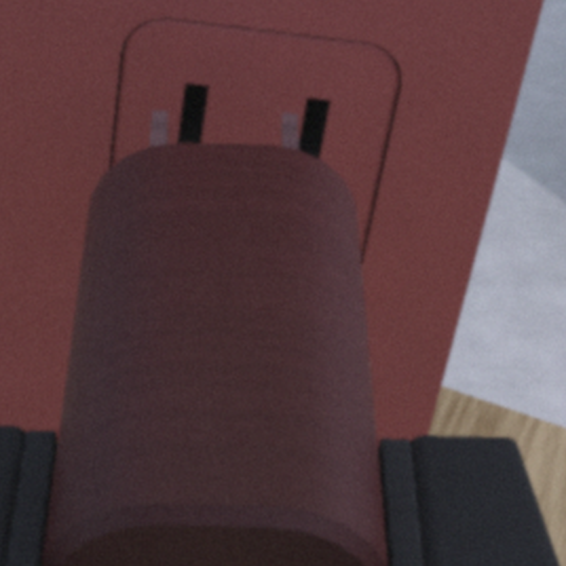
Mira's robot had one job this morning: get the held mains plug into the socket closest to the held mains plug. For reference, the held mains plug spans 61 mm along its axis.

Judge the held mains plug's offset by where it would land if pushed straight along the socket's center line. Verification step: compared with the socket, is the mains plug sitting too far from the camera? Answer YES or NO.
NO

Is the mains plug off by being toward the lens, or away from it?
Toward the lens, 3 mm.

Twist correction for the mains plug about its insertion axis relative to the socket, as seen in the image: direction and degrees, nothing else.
clockwise 6°

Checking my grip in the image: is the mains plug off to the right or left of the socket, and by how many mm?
Left, 2 mm

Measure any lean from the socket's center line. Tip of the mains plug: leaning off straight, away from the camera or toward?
Toward
